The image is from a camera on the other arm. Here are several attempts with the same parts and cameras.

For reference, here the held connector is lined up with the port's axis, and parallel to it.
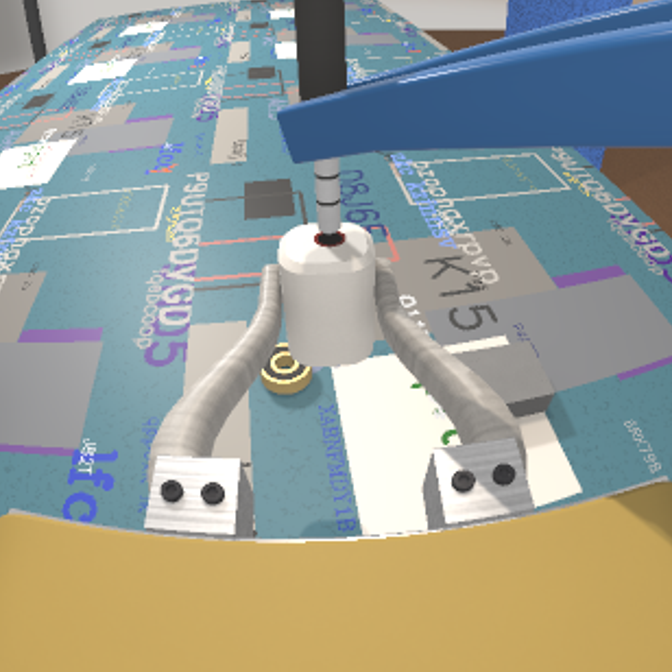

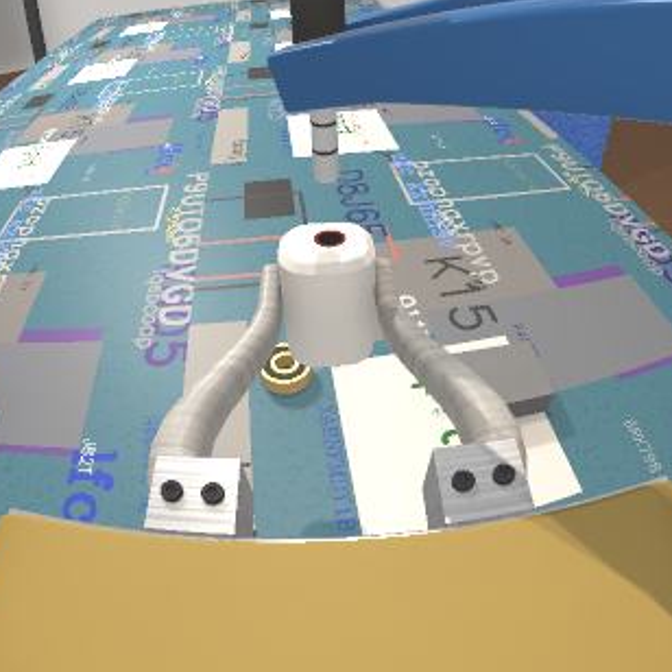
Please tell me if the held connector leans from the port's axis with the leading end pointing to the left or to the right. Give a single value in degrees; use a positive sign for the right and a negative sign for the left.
0
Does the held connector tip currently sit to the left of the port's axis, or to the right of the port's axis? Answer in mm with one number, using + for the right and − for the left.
-0.1
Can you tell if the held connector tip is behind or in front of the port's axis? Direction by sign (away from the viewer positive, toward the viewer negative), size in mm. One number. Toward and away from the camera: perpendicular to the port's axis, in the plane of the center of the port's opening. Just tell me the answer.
-2.6

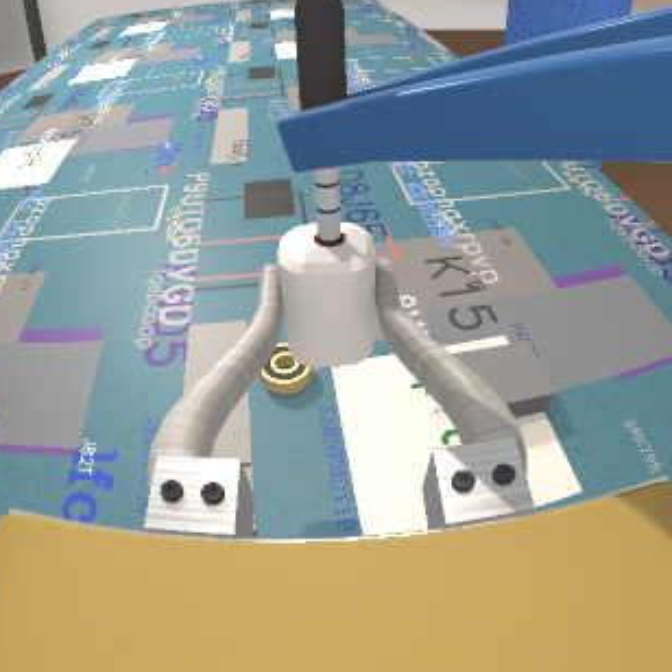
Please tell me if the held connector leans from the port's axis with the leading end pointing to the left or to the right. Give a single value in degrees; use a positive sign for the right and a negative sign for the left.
0
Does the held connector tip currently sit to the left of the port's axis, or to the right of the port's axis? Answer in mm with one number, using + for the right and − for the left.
-0.1
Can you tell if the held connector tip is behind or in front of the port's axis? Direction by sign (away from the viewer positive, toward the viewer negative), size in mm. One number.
0.1
